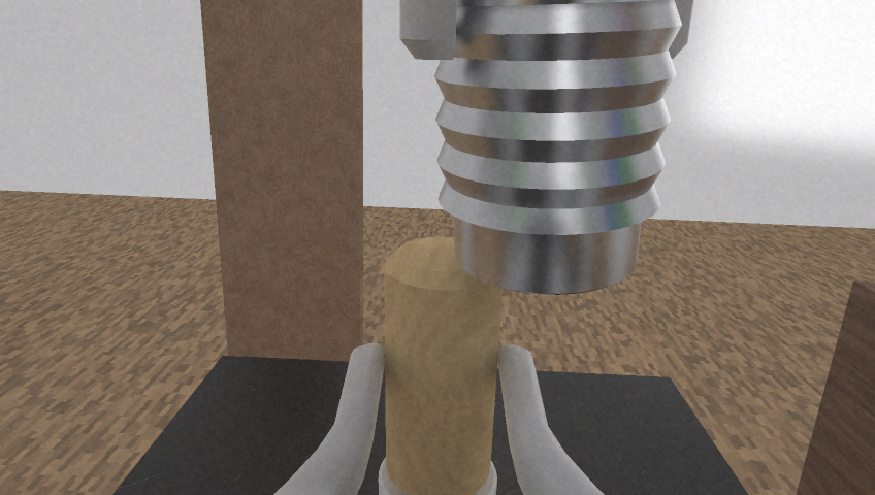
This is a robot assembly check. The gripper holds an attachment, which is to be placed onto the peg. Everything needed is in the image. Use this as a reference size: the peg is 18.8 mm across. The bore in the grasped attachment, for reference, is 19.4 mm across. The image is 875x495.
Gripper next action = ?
Swing the attachment's tail end 2.9° right and 2.1° farther from the camera, pivoting on its leading end. Shift the attachment 14.6 mm left and 6.7 mm farther from the camera. Then push it straight on.
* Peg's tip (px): (444, 252)
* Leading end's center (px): (543, 254)
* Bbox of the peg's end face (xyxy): [397, 237, 492, 271]
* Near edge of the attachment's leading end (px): (549, 295)
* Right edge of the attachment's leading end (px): (634, 256)
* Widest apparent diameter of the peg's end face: 95 px
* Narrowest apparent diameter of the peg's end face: 35 px
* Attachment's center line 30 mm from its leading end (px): (552, 28)
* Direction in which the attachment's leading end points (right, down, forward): [0.03, 0.92, 0.39]
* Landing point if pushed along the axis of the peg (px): (541, 275)
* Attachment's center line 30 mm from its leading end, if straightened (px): (564, 28)
